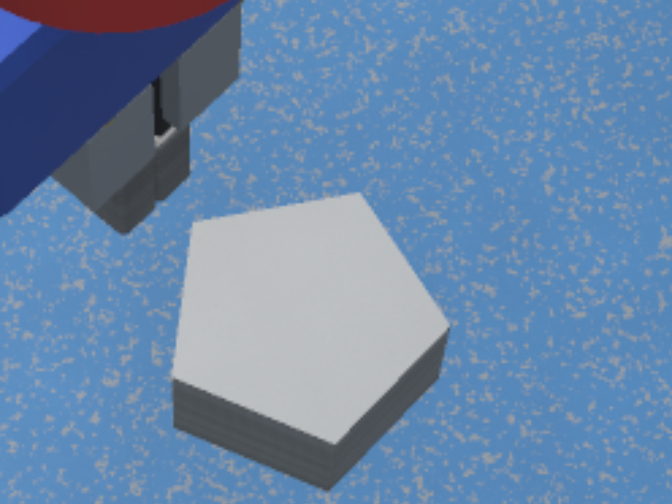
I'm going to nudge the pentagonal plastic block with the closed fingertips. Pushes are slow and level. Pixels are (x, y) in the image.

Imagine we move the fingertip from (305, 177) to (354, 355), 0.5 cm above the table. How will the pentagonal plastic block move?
It slides, and turns clockwise by about 35° (seen from above).
